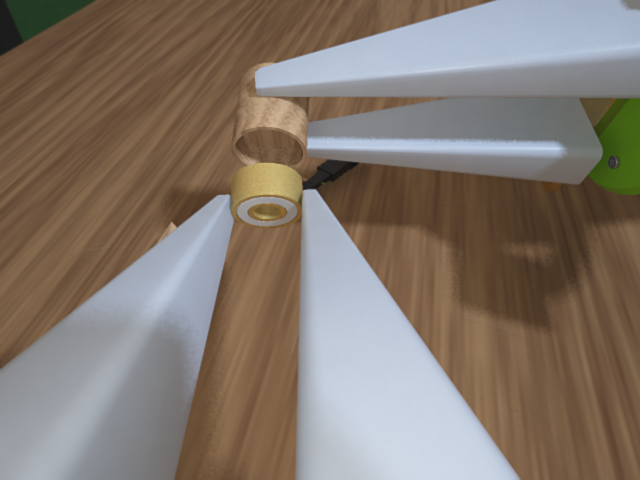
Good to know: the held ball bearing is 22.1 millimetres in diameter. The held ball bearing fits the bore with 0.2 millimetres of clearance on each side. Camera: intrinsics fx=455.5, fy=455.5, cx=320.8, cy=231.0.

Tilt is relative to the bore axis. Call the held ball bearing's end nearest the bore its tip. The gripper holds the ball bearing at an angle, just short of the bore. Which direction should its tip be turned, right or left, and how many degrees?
Right, 5 degrees
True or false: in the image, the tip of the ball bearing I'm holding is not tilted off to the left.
False
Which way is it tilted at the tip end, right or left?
left
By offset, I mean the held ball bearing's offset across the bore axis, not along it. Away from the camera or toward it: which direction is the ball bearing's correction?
Away from the camera.
